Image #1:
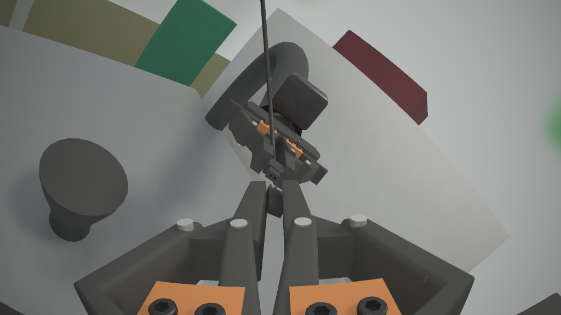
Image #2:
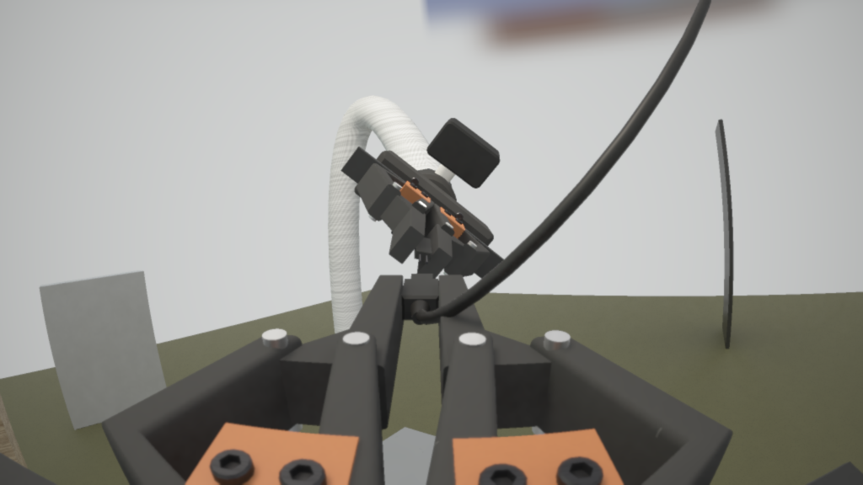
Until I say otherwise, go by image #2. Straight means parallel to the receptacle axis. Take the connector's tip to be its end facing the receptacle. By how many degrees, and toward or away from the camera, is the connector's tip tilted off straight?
2 degrees, away from the camera.
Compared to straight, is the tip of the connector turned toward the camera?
No
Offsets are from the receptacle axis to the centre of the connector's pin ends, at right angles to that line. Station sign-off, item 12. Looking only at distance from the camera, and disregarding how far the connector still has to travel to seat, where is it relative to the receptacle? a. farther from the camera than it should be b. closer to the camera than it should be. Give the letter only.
b
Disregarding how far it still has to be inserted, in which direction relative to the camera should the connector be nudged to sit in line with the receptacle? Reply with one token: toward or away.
away
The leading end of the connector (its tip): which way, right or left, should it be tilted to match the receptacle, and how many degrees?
Left, 2°
